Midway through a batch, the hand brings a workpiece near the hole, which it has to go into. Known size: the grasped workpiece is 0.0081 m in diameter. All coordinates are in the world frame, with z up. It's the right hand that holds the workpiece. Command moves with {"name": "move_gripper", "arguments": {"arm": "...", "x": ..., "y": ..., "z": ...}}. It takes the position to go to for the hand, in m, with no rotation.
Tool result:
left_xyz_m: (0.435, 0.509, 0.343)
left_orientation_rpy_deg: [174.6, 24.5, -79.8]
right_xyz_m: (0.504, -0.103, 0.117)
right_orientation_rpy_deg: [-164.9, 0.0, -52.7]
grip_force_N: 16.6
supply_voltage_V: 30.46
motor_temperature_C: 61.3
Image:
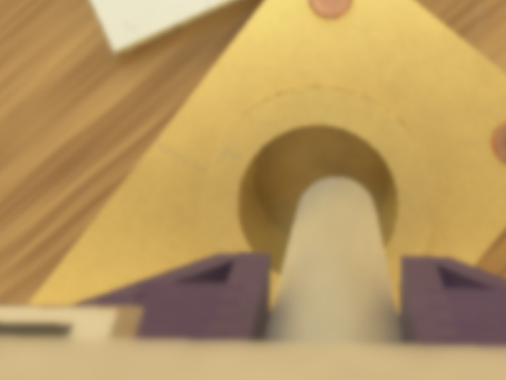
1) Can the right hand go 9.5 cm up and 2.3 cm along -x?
{"name": "move_gripper", "arguments": {"arm": "right", "x": 0.481, "y": -0.103, "z": 0.212}}
